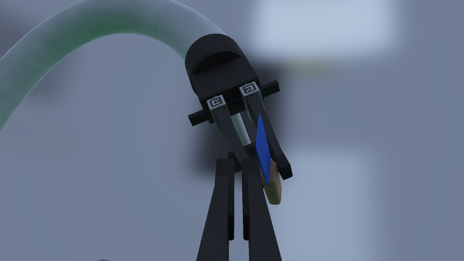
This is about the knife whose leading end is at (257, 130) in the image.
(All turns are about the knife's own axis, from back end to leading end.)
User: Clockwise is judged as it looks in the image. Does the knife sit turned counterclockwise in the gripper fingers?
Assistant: No

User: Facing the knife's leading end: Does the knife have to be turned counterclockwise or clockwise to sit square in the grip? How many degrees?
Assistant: Counterclockwise, 28°

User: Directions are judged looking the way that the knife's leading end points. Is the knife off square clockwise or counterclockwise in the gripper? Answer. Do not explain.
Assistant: Counterclockwise

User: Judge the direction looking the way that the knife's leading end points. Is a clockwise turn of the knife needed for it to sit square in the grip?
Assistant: Yes
